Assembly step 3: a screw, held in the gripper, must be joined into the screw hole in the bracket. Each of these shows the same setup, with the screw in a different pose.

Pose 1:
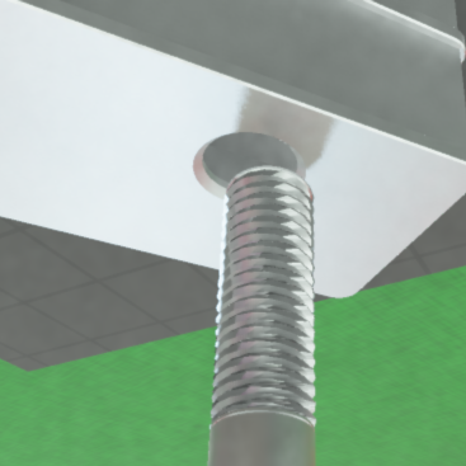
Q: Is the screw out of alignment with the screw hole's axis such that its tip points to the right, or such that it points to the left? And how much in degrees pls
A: 0 degrees
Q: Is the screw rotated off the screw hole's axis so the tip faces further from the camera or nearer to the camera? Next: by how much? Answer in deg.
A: further, 6 degrees
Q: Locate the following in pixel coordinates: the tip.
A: x=269, y=195

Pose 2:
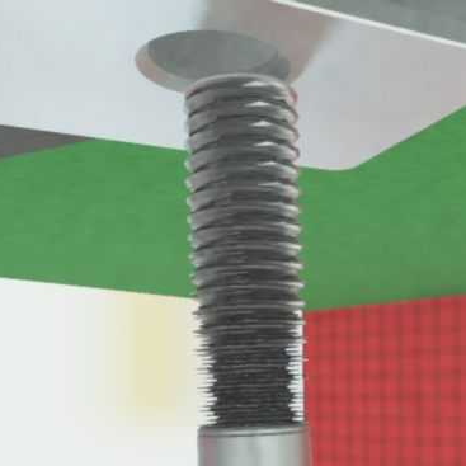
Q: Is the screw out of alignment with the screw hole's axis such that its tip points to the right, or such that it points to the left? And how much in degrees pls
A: left, 2 degrees
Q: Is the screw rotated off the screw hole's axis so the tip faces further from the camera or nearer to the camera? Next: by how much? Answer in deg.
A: 0 degrees
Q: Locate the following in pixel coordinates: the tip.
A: x=240, y=94

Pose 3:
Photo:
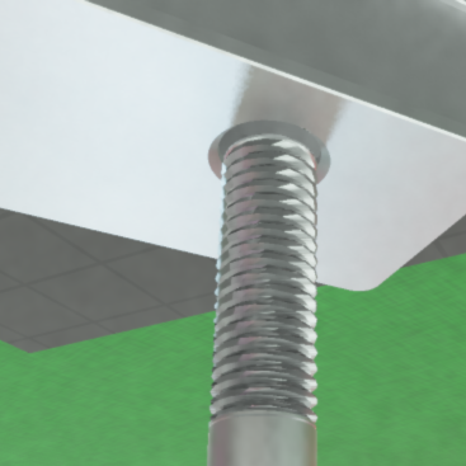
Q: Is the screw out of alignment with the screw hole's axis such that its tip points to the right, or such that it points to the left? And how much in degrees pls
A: 0 degrees
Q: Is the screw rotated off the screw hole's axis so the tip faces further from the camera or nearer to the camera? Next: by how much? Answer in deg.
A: 0 degrees
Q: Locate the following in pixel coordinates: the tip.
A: x=270, y=162

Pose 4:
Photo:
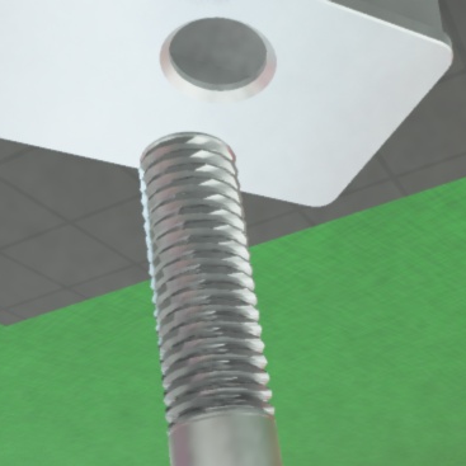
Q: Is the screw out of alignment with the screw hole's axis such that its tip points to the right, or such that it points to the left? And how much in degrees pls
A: left, 6 degrees
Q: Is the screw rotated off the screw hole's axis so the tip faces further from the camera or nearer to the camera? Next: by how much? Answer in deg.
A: 0 degrees
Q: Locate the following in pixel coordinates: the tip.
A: x=187, y=160

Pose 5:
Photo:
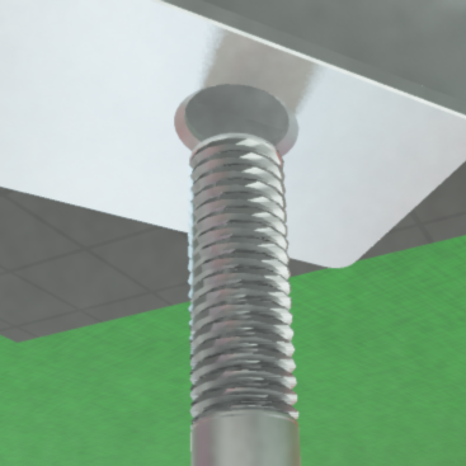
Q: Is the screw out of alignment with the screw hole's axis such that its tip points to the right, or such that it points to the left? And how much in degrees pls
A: left, 4 degrees
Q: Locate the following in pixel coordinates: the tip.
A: x=236, y=161
